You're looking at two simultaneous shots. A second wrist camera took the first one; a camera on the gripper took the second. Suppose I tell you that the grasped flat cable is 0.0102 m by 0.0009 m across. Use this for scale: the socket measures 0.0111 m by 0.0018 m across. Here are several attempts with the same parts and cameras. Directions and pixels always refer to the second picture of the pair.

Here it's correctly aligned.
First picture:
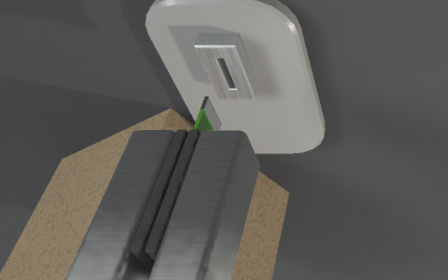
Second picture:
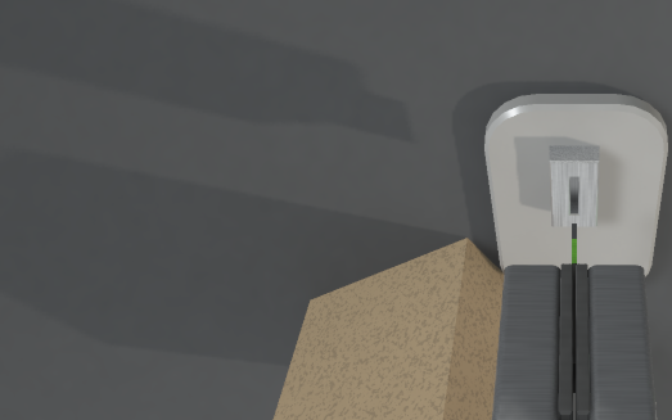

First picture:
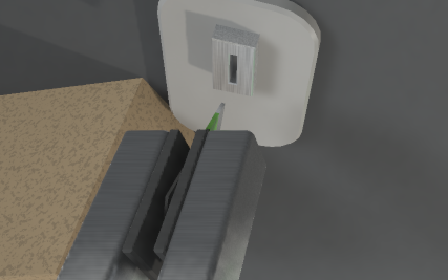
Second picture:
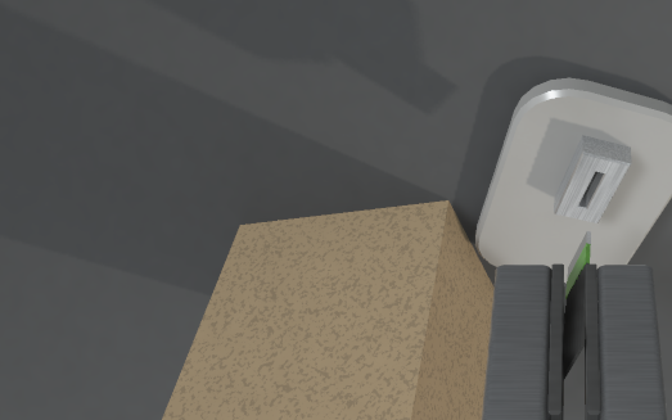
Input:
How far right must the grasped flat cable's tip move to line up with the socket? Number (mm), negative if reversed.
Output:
2
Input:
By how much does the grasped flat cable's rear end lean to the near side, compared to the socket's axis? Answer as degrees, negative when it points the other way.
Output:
15
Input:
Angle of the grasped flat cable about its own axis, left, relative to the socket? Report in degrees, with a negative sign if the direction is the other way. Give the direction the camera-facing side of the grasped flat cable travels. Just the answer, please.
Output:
-3
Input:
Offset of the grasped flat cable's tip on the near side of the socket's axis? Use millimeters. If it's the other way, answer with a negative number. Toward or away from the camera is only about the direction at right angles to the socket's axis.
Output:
-5
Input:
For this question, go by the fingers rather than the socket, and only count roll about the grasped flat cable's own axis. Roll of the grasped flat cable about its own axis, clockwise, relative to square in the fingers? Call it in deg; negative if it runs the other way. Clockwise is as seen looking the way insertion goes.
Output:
22

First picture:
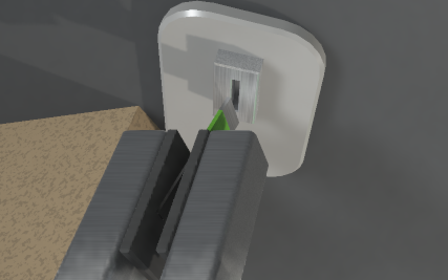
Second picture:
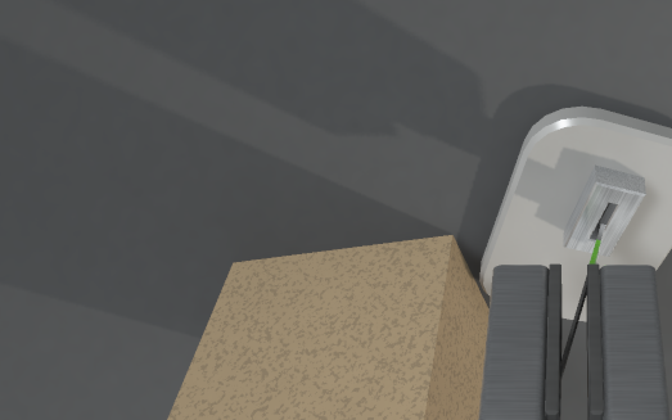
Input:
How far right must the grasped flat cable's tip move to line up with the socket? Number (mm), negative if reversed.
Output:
1
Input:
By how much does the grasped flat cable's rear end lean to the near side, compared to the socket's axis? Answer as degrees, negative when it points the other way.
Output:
-2
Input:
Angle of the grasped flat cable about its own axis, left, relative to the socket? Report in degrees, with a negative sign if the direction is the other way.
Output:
12
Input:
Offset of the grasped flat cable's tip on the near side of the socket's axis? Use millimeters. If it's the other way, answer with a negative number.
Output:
-3
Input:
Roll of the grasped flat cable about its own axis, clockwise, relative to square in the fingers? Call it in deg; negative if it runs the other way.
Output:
6

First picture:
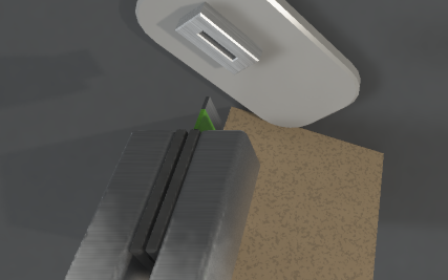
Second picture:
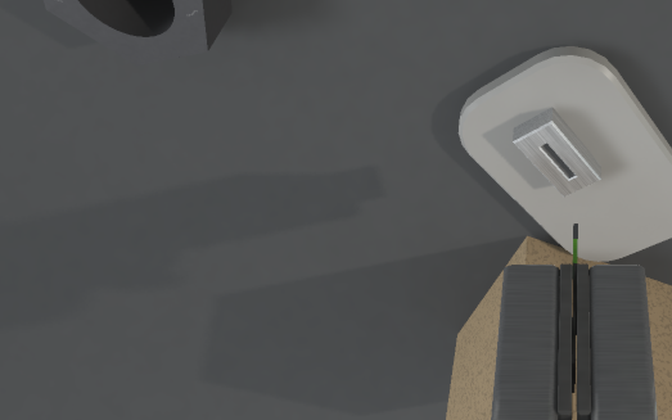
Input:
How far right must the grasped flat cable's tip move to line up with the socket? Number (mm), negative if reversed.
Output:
-4
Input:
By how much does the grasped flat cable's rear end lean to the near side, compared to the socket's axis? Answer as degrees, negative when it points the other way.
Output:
0
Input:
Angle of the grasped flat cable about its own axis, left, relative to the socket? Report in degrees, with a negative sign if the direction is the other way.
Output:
-33
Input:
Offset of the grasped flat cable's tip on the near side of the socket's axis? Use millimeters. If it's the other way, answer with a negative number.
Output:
-2
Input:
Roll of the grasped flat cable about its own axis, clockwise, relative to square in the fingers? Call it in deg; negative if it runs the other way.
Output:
0

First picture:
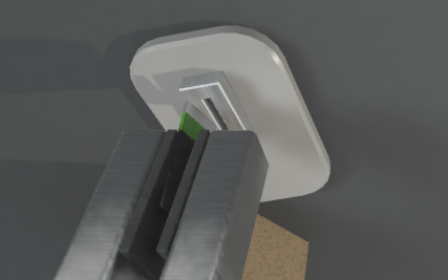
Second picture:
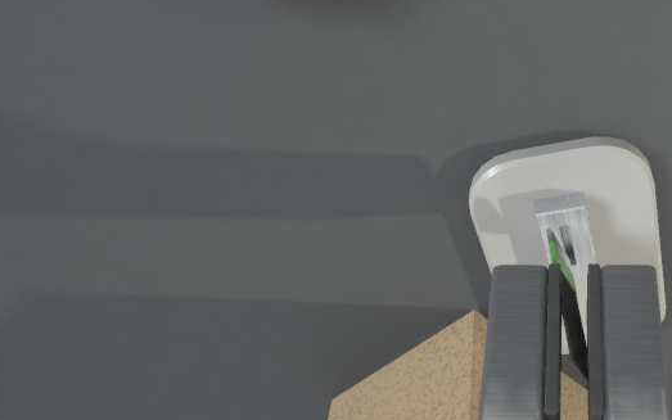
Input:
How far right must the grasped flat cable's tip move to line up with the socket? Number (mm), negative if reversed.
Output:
2
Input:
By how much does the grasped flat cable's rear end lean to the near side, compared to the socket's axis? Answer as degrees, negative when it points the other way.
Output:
-3
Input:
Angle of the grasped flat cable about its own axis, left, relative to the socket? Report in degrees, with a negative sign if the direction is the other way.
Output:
13
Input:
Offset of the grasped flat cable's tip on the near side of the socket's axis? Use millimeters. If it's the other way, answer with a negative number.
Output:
3
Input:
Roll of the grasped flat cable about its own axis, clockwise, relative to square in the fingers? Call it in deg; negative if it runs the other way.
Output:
-22

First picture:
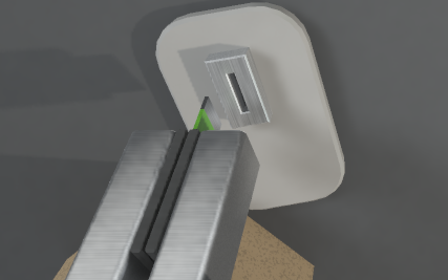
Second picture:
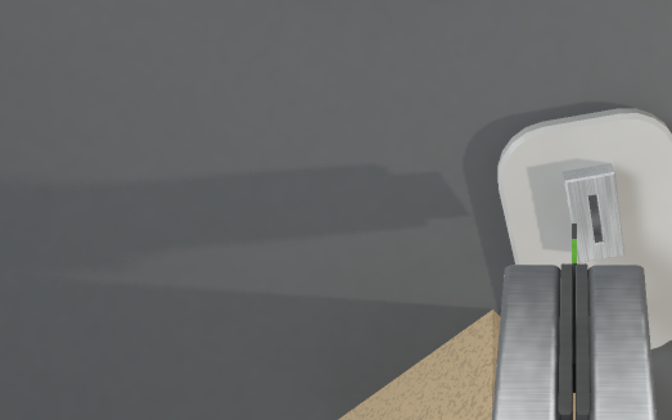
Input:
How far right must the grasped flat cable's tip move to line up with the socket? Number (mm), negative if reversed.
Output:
5
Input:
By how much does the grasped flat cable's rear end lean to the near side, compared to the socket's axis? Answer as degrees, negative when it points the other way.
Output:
-18
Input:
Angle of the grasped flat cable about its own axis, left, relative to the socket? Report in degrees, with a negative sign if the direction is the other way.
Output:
-7
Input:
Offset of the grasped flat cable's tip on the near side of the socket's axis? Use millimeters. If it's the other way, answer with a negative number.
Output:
-1
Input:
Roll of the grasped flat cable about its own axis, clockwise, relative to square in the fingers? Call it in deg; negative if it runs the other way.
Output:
0
